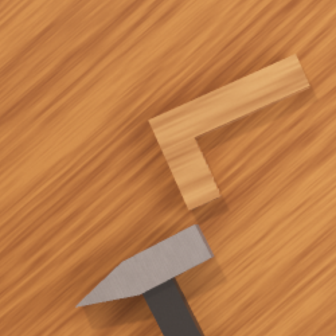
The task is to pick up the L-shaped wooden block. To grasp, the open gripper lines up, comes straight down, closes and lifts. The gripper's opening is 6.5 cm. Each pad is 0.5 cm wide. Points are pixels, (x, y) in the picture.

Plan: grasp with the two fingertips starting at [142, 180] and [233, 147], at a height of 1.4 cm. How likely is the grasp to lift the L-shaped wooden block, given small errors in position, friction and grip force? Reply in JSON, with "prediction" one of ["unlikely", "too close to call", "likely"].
{"prediction": "too close to call"}
